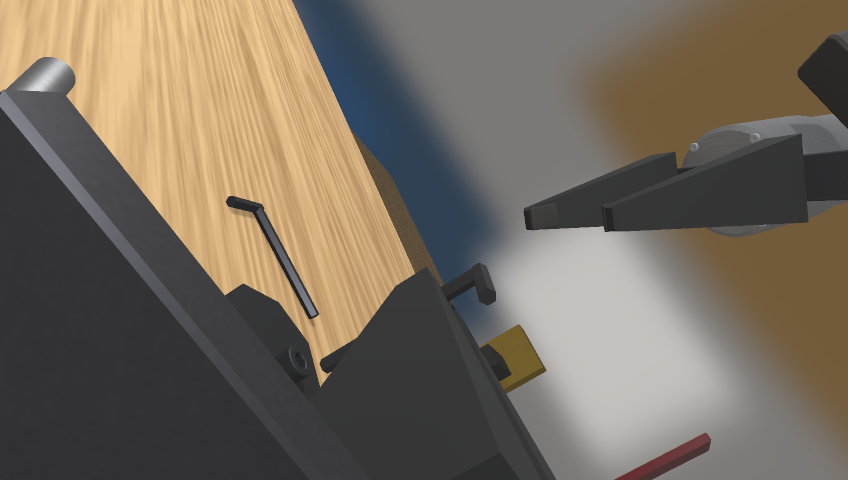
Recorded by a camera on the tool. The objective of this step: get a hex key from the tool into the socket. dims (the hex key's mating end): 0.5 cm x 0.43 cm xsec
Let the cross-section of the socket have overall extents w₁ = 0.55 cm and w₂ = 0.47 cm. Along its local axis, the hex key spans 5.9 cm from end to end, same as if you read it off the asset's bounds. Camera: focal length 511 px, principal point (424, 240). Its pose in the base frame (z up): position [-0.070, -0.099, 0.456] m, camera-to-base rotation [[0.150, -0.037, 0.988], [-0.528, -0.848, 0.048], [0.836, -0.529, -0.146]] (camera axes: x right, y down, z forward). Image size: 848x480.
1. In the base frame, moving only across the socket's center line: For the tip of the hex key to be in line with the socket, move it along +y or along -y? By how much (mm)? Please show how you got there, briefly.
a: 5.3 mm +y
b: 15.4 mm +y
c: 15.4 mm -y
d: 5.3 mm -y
Move down in the image ≈ -5.4 mm, along [-0.04, -1.00, 0.00]
Move farther from the camera ≈ 2.7 mm, along [1.00, -0.04, 0.00]
y: -5.4 × -1.0 + 2.7 × -0.04 = 5.3 mm
So: a
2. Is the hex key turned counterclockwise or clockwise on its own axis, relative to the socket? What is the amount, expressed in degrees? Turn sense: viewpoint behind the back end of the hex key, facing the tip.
Hard to tell from this view: somewhere between 34° clockwise and 5° clockwise. I'd look again from closer, or from another side.
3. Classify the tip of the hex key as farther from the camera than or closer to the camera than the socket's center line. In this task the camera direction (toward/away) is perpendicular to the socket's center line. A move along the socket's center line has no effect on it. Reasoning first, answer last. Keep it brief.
Tip at (323, 367), socket at (301, 360)
Gap along the axis ≈ 6.6 mm
Pushed straight in, it lands at (306, 377)
Its miss has a component of 4.1 px closer to the camera
Scale that way ≈ 1.52 px/mm
Offset = 4.1 / 1.52 = 2.7 mm
So: Closer
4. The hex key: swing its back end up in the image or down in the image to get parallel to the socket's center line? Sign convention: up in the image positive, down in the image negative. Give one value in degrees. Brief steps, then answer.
Tip at (323, 367)
50 mm back along its center line: (462, 283)
If it were straight, that would be at (461, 282)
The difference has a component of 0.9 px down in the image
At about 3.44 px/mm, that's 0.9 / 3.44 = 0.3 mm
Its back end leans asin(0.3 / 50) = 0° that way
So: 0
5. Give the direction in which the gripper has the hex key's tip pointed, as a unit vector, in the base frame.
[0.00, 0.01, -1.00]
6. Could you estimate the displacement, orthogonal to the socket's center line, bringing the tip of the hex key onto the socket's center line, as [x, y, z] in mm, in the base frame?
[2.9, 5.3, 0.0]
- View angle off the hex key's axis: 65°
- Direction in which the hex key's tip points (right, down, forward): [-0.84, 0.52, 0.14]
